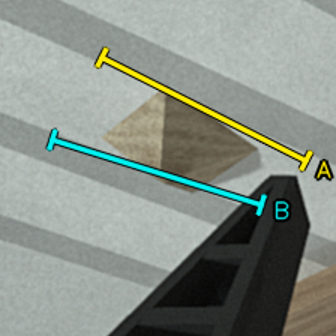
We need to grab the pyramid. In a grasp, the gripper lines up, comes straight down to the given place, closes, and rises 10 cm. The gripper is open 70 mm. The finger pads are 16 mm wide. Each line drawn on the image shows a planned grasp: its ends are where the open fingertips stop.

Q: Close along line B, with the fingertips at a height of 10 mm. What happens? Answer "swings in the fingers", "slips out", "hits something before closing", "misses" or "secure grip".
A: slips out
